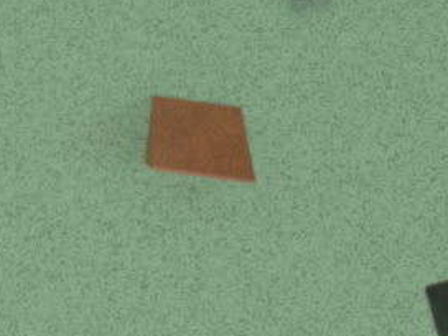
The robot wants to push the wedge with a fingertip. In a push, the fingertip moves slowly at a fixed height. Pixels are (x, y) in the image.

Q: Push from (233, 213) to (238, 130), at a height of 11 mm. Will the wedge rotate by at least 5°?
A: Yes
